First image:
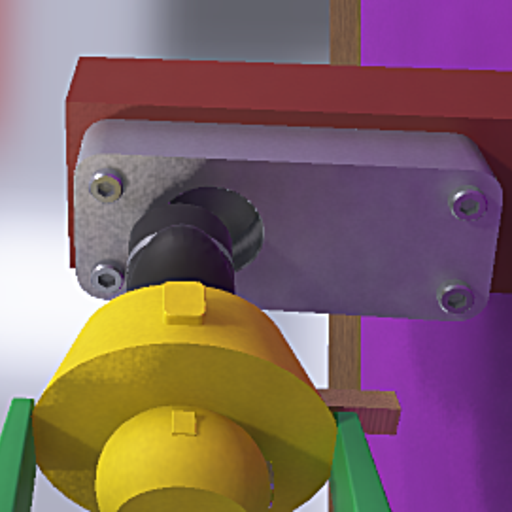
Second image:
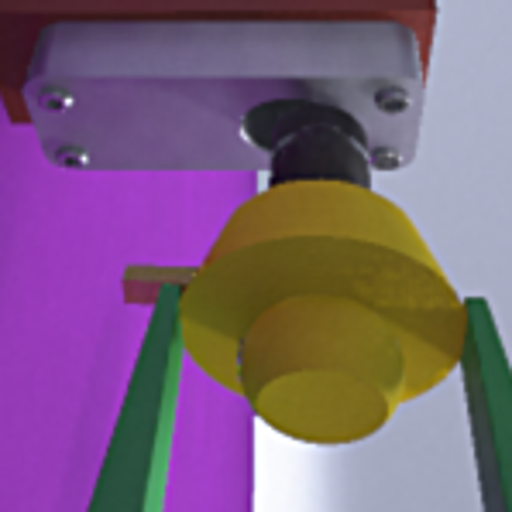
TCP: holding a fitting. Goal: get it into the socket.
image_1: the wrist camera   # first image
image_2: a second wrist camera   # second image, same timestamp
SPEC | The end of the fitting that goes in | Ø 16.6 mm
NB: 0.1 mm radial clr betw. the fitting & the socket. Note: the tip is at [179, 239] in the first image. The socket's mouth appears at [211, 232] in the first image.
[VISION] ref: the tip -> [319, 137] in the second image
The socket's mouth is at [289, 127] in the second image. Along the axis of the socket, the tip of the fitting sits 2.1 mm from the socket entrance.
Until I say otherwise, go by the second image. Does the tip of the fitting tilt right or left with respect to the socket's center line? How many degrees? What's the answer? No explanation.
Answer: Right, 1.7°

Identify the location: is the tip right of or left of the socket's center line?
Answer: Right

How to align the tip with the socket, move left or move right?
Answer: Left

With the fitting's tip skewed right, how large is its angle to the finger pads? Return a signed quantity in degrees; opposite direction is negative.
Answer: 0.0

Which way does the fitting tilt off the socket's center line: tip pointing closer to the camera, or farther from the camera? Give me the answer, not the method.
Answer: Farther

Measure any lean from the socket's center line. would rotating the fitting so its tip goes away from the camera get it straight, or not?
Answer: no
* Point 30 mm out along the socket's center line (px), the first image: [213, 371]
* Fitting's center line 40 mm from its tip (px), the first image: [182, 489]
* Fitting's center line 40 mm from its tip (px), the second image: [321, 372]
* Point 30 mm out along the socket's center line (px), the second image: [291, 306]
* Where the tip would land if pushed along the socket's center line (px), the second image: [318, 127]
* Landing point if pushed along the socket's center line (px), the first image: [180, 231]
